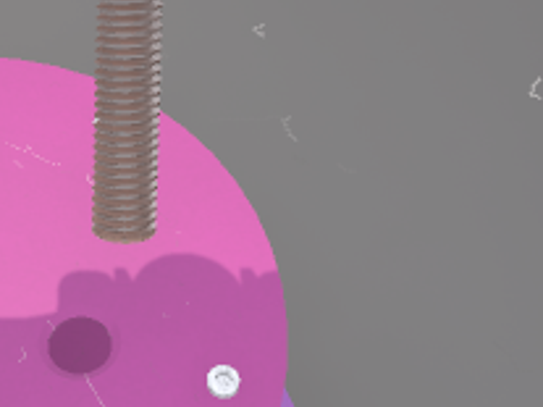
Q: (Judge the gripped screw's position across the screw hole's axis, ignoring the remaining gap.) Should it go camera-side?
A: Yes.

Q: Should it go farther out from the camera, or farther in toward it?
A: Farther in toward the camera, 0.9 mm.

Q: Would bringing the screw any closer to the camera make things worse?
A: No

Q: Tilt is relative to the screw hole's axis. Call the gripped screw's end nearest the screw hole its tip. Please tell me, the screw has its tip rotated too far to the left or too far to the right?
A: Too far to the left.

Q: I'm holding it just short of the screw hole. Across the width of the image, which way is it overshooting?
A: To the right.

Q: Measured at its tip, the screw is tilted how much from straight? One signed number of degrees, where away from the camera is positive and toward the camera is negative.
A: -32°
